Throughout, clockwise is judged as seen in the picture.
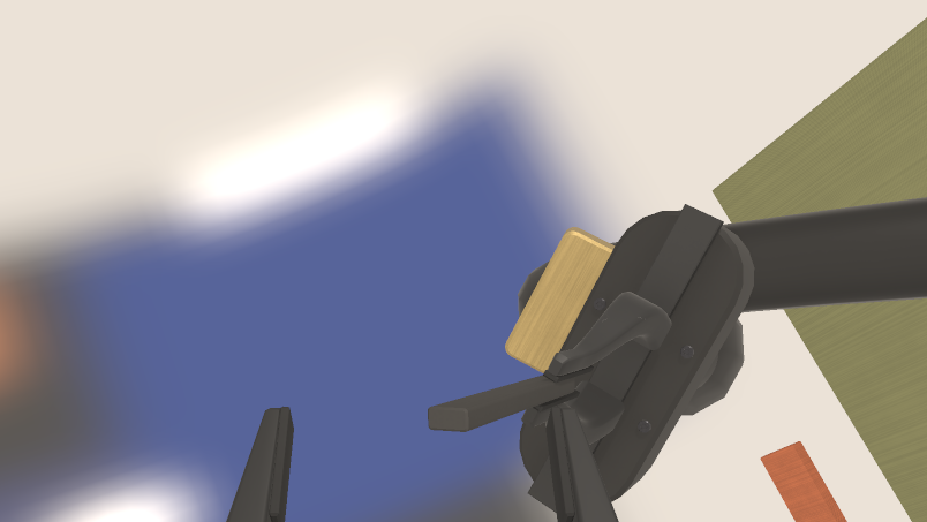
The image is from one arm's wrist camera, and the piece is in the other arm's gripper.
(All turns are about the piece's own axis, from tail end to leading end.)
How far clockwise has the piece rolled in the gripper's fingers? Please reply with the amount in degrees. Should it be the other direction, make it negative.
-29

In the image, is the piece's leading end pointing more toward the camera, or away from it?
toward
